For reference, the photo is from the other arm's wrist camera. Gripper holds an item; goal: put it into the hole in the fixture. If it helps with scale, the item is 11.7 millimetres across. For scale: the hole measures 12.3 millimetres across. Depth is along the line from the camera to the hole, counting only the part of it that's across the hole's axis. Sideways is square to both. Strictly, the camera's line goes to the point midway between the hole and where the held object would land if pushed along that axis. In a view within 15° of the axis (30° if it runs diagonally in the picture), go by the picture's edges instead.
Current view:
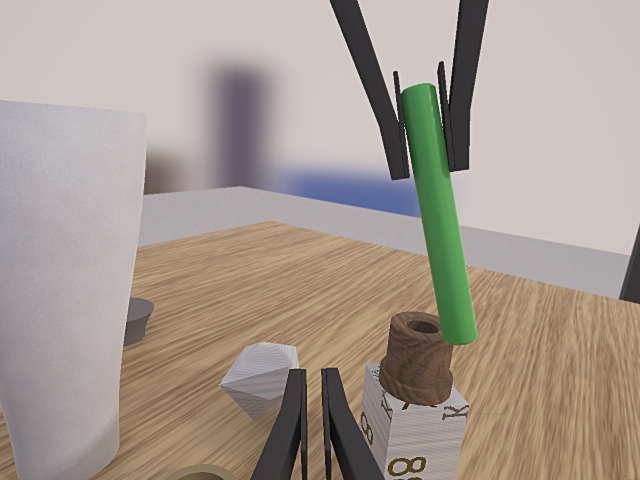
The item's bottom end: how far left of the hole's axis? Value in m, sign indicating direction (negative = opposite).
-0.014
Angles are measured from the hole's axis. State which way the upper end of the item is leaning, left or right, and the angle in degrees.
Left, 17.7 degrees
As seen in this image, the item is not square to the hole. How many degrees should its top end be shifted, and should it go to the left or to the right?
17.7 degrees, to the right
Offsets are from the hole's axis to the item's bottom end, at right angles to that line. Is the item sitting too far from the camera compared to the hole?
No
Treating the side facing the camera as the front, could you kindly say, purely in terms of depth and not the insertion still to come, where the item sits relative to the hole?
In front of it
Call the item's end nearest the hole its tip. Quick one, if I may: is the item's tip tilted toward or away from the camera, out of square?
Toward
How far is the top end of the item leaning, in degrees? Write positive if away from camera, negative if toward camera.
+2.5°
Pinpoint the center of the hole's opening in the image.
[422, 324]
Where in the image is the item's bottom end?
[460, 339]
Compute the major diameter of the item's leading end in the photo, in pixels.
28
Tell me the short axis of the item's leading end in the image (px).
10
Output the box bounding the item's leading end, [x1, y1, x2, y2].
[446, 334, 474, 345]
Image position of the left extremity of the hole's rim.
[407, 321]
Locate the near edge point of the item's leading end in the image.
[460, 345]
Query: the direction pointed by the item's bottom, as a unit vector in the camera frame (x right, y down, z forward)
[0.20, 0.97, 0.10]
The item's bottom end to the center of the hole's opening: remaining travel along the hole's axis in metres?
0.003 m
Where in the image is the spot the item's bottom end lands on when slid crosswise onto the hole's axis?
[423, 317]
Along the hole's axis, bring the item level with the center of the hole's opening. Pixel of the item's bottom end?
[459, 348]
